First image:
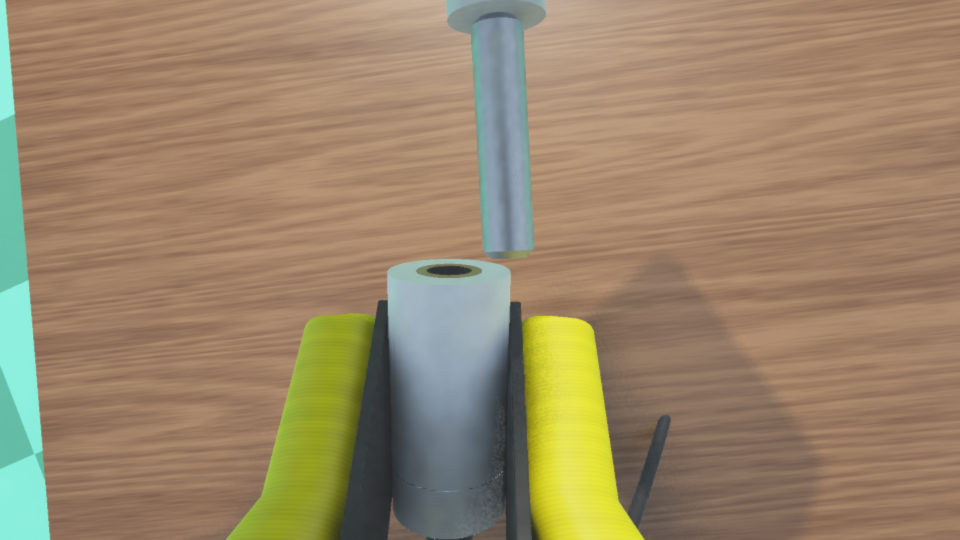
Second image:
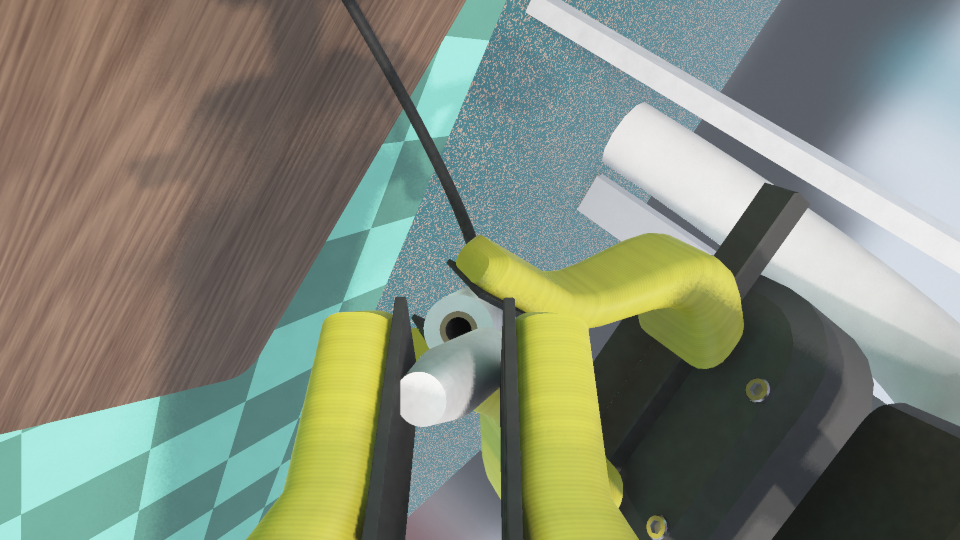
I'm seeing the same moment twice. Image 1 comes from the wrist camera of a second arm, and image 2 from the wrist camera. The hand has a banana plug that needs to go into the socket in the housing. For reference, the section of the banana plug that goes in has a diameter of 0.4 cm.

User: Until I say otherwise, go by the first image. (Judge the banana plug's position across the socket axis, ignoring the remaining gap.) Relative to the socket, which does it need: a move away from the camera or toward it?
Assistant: away

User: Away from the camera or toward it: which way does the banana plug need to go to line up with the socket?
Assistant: away

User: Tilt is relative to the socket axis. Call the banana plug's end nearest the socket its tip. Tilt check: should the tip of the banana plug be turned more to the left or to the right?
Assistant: left

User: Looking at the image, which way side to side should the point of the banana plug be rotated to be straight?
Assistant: Left

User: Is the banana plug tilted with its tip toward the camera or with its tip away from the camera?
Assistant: It's tilted 8° with its tip toward the camera.

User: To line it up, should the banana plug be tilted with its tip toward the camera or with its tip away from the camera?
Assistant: Tilt it 8° with its tip away from the camera.

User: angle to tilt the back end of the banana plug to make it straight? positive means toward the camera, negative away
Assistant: +8°

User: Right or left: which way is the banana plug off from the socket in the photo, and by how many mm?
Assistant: Right, 5 mm

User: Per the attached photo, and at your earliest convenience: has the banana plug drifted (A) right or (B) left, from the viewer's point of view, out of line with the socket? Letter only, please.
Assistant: A
